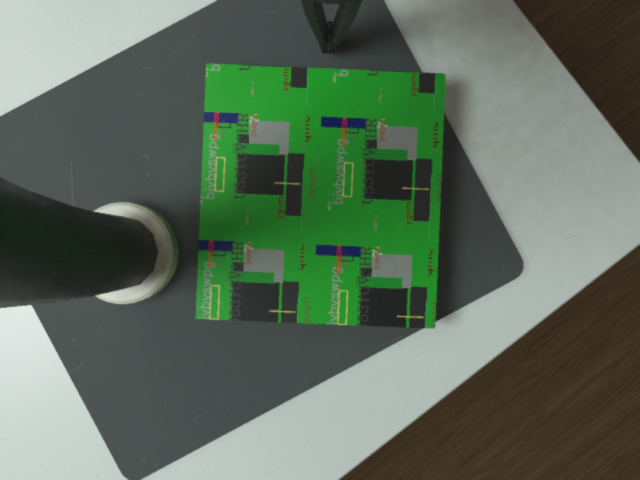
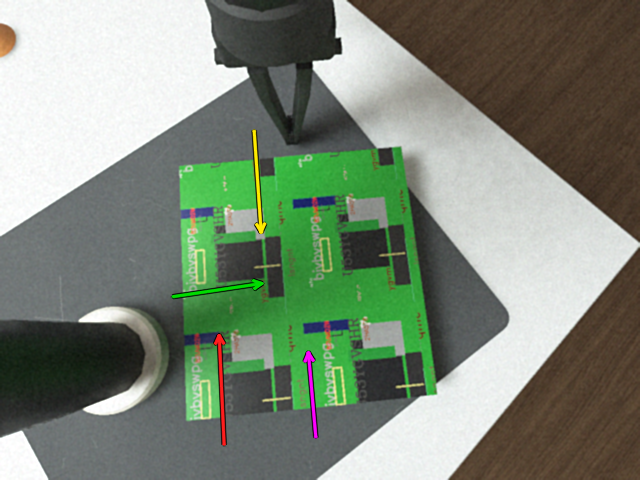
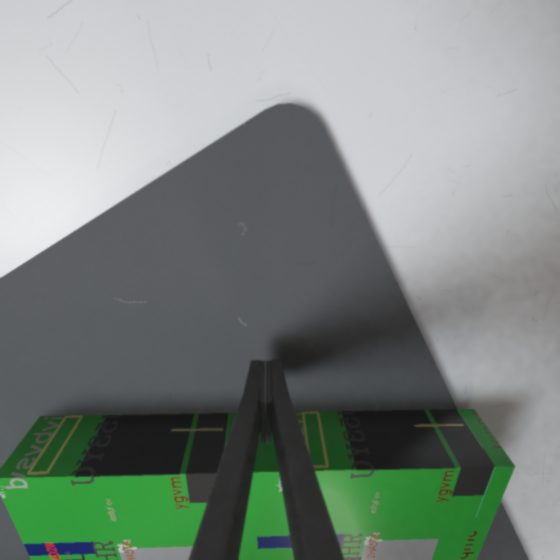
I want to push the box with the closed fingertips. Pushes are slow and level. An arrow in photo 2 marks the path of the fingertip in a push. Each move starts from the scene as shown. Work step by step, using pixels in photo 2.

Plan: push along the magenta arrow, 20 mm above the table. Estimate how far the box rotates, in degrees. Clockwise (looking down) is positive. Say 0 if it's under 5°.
Center of mass: [302, 275]
Path: [315, 436] to [308, 352]
The line of the push goes through the center of mass.
That leaves almost no lever to turn it.
Answer: 0

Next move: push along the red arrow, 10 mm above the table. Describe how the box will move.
Center of mass: [302, 275]
Path: [224, 444] to [219, 335]
Looking along the push, its line passes 79 mm left of the center of mass.
Pushing on the left turns it clockwise.
Answer: It slides, and turns clockwise by about 15° (seen from above).
